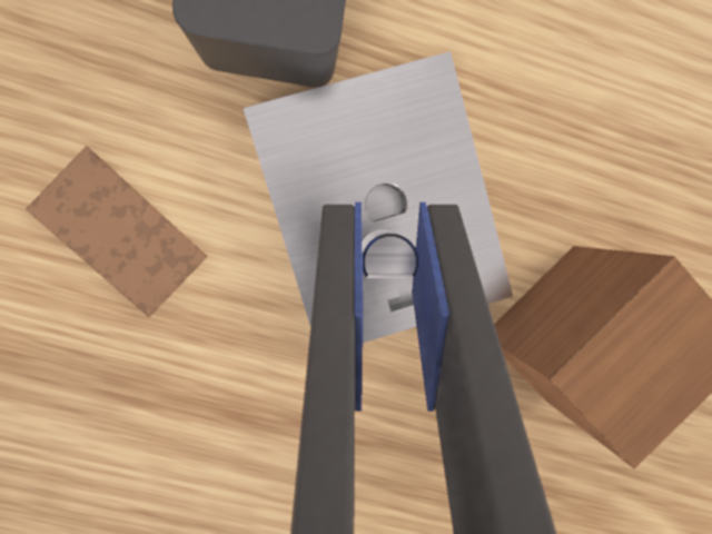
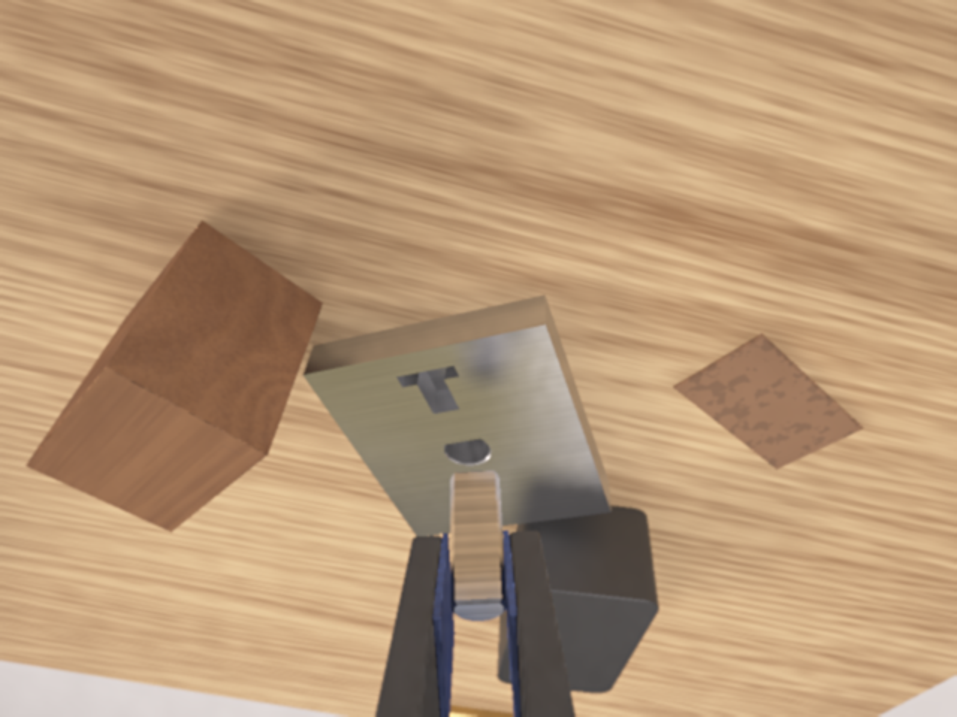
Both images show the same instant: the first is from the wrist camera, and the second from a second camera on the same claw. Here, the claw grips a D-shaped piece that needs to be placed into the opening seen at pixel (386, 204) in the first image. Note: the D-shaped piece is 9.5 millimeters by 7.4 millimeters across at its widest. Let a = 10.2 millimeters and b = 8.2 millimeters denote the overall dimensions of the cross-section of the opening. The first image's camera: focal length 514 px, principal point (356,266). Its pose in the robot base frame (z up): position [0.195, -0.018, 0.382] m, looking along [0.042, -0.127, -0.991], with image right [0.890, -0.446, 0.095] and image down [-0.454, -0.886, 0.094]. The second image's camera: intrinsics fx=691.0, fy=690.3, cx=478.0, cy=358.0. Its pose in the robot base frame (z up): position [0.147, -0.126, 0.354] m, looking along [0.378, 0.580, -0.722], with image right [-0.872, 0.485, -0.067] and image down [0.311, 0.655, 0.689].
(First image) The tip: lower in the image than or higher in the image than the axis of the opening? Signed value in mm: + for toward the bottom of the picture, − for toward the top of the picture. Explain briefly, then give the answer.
Tip at (381,251), opening at (386,204)
Gap along the axis ≈ 15.2 mm
Pushed straight in, it lands at (372,247)
Its miss has a component of 42.9 px toward the bottom of the picture
Scale that way ≈ 4.12 px/mm
Offset = 42.9 / 4.12 = 10.4 mm
Answer: 10.4

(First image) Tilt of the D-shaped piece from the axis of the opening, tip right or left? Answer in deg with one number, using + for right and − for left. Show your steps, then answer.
Tip at (381,251)
20 mm back along its center line: (387,258)
If it were straight, that would be at (398,258)
The difference has a component of 10.6 px left
At about 5.61 px/mm, that's 10.6 / 5.61 = 1.9 mm
Its tail end leans asin(1.9 / 20) = 5° that way, so its tip points right
Answer: 5

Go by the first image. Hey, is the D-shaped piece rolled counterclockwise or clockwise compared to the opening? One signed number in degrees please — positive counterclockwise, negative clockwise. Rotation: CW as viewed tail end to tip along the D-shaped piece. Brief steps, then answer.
Across its tip, its midline runs from (362,251) to (400,251)
Matched to the opening, that would run from (363,256) to (400,246)
So it's rolled about 16° clockwise
Answer: -16

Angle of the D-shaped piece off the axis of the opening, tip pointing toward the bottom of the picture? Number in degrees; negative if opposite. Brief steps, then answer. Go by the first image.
Tip at (381,251)
20 mm back along its center line: (387,258)
If it were straight, that would be at (398,258)
The difference has a component of 0.2 px toward the top of the picture
At about 5.65 px/mm, that's 0.2 / 5.65 = 0.0 mm
Its tail end leans asin(0.0 / 20) = 0° that way
Answer: 0
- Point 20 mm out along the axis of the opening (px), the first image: (401,202)
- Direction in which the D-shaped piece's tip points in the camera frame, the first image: [0.00, -0.09, 1.00]
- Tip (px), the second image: (475,477)
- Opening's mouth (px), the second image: (467,450)
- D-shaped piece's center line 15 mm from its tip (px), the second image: (477,545)
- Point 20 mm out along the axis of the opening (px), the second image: (459,528)
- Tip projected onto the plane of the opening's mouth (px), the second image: (480,419)

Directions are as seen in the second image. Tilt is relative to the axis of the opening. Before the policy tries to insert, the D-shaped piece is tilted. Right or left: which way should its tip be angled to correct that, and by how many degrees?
Right, 5 degrees
